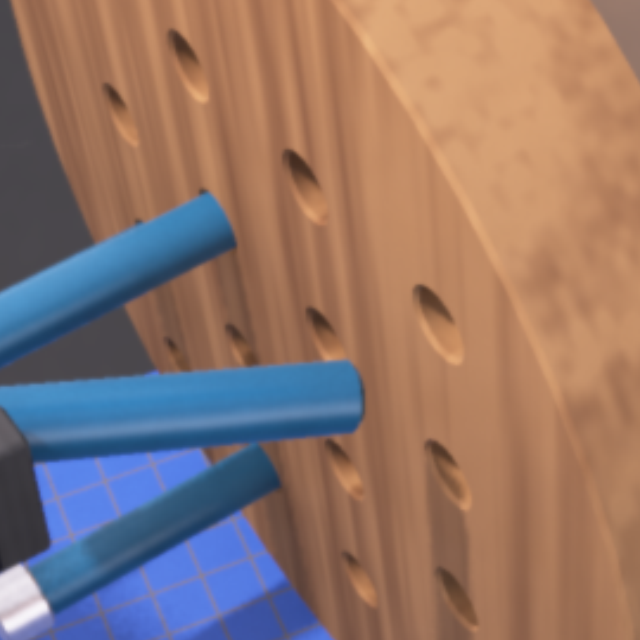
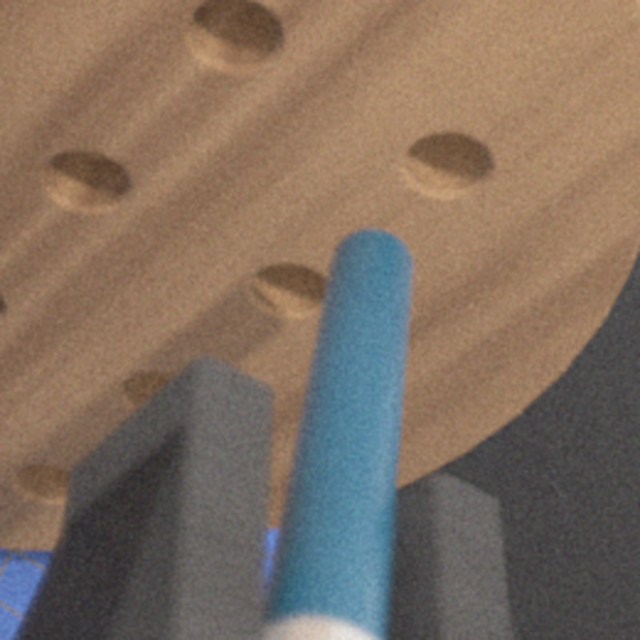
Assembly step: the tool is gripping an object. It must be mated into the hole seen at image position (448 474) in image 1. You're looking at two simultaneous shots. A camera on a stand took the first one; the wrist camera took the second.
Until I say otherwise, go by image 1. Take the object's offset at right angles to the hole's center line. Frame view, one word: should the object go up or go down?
down
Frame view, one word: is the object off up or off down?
up
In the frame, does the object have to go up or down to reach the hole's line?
It has to go down in the frame.
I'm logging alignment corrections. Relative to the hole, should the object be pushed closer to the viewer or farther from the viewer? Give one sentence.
It should be pushed farther from the viewer.
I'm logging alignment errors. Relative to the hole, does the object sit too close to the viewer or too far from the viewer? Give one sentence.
It sits too close to the viewer.
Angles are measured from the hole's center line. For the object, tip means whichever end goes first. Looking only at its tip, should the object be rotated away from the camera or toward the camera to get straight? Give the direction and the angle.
Toward the camera, 5°
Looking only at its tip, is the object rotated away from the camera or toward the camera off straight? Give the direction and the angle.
Away from the camera, 5°
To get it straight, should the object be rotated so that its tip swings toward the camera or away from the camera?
Toward the camera
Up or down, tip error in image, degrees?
Down 22°
